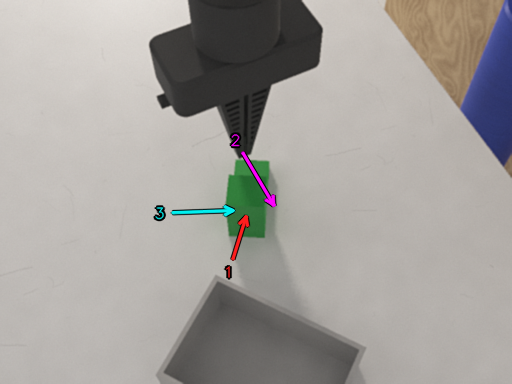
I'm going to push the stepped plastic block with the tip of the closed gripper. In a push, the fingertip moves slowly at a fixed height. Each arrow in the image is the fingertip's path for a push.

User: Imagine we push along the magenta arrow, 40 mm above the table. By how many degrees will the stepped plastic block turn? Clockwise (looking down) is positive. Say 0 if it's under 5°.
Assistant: 37
